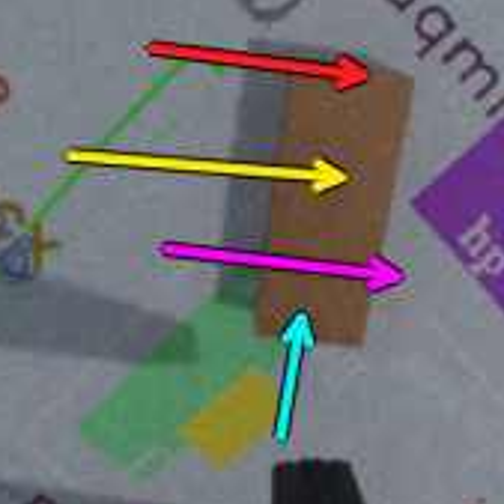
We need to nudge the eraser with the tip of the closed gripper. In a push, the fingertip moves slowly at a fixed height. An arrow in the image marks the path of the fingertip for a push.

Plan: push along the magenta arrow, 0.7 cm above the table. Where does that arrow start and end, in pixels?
From (165, 248) to (396, 276)

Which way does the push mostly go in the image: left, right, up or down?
right

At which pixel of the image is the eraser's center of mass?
(328, 203)

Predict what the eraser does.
It slides, and turns counterclockwise by about 55° (seen from above).
